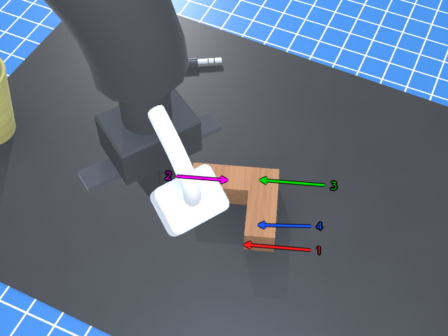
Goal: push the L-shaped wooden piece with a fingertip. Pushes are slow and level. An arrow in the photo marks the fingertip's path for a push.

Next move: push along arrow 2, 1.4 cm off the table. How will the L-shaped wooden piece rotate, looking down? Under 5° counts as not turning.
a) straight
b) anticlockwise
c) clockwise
c
